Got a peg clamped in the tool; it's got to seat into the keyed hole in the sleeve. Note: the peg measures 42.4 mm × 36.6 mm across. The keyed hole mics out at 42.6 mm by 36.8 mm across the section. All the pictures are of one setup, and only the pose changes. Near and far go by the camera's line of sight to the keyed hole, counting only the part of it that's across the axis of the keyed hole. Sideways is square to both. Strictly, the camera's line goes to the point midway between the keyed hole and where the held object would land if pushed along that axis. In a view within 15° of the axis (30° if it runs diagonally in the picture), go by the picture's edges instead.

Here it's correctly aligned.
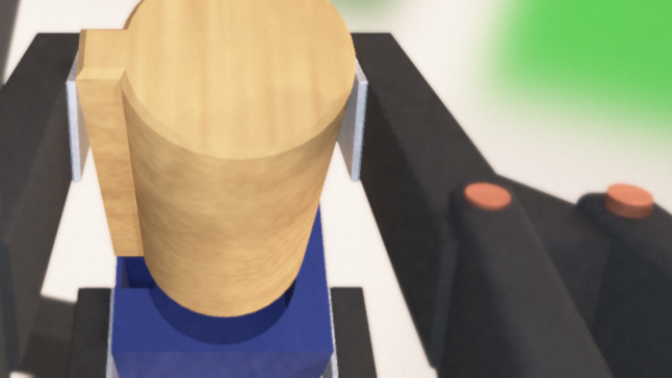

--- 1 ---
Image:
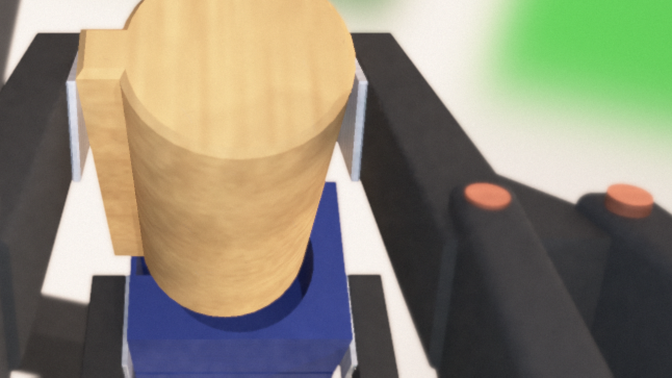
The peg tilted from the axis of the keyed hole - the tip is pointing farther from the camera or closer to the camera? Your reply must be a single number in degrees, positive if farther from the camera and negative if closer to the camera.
0.0
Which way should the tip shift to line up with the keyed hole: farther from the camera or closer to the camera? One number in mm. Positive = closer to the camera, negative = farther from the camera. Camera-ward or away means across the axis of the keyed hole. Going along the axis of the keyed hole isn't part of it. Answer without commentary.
-1.9
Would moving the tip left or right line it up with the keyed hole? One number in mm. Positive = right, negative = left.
3.7
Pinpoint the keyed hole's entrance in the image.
(237, 255)
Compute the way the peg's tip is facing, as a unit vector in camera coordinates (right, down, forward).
[0.00, 0.55, 0.83]

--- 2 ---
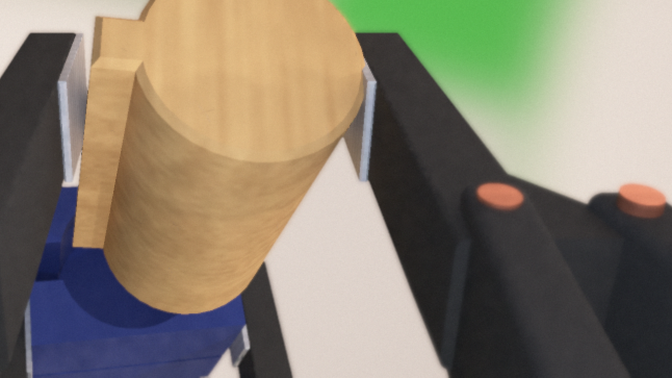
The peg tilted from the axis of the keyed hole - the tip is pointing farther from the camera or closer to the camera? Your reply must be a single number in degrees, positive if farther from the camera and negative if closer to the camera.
-0.3
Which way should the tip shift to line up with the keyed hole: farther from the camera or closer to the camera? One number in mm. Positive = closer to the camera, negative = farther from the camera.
-1.6
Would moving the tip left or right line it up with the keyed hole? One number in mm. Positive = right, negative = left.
-9.6
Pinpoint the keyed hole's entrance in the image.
(133, 255)
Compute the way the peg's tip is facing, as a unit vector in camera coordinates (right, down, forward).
[-0.16, 0.54, 0.83]

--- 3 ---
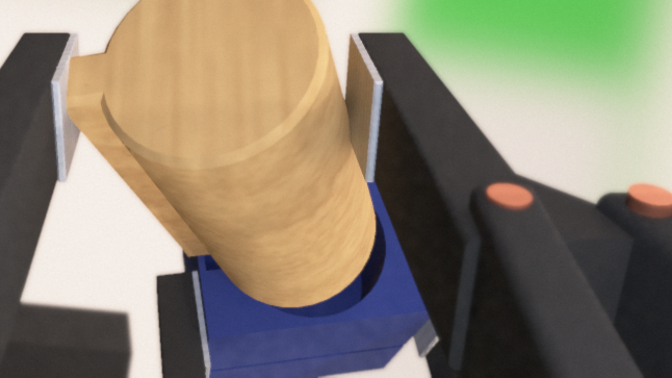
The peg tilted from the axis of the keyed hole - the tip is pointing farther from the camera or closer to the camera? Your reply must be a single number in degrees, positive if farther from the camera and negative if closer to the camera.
7.8
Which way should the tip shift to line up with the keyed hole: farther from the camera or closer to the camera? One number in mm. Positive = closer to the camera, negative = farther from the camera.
-1.8
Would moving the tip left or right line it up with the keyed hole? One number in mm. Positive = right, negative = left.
3.7
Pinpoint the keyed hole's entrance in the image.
(306, 238)
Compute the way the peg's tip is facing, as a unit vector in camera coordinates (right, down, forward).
[0.27, 0.50, 0.82]

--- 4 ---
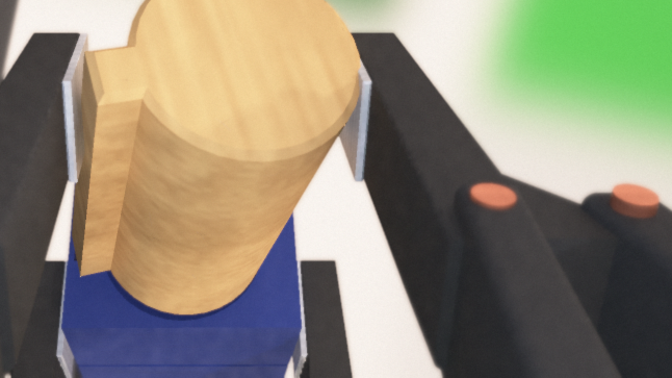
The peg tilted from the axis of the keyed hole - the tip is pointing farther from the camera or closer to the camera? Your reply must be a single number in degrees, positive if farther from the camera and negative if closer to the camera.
1.0
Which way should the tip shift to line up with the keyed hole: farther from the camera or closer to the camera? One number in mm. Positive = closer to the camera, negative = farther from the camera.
0.0
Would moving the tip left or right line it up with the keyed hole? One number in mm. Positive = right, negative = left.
0.0
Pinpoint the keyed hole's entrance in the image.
(182, 240)
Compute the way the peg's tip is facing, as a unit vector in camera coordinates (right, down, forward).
[-0.15, 0.54, 0.83]

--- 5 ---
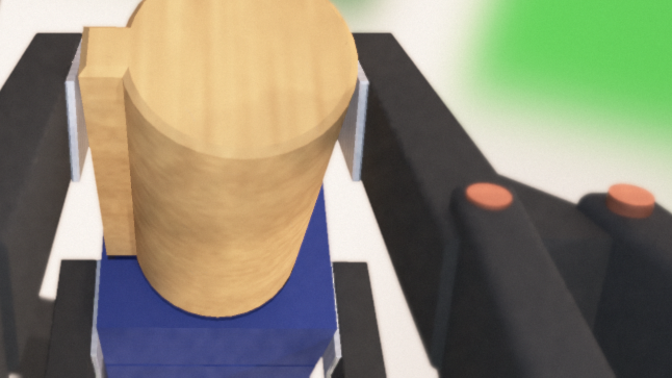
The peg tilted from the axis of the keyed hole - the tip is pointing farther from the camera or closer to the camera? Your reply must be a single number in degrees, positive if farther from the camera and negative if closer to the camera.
0.0
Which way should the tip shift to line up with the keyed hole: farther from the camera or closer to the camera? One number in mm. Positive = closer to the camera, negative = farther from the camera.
-0.1
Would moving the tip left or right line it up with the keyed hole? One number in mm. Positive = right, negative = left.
0.1
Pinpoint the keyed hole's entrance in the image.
(216, 240)
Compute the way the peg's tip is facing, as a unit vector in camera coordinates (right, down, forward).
[-0.03, 0.55, 0.83]
